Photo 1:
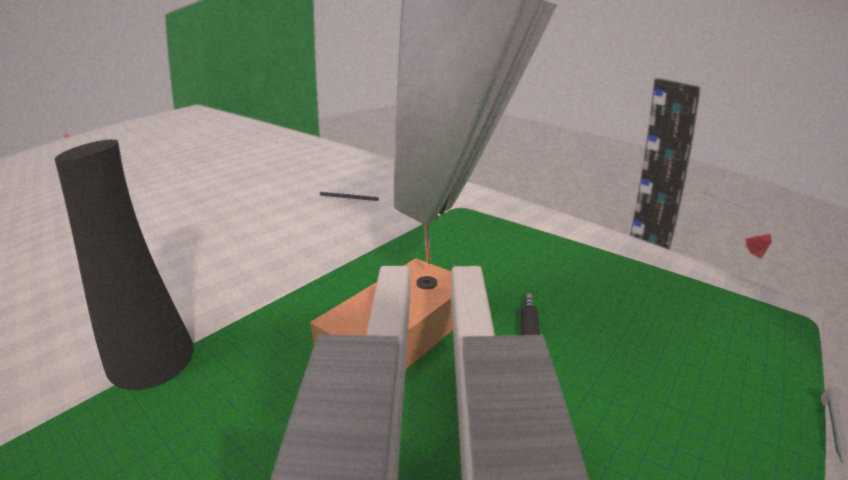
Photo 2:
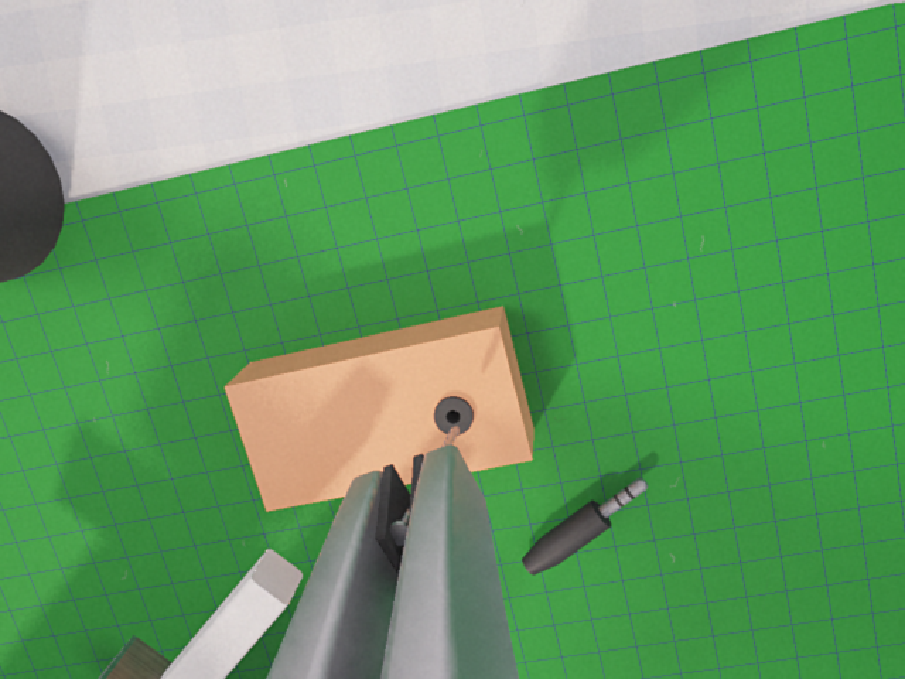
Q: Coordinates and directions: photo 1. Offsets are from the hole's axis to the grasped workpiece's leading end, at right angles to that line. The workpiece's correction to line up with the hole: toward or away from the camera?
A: Toward
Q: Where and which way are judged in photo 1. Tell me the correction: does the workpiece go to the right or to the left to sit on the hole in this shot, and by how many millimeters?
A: To the left, 0.9 millimeters
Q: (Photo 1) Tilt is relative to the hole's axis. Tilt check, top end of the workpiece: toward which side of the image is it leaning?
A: Left
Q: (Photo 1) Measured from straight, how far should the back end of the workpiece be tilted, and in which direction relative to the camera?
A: 6°, away from the camera
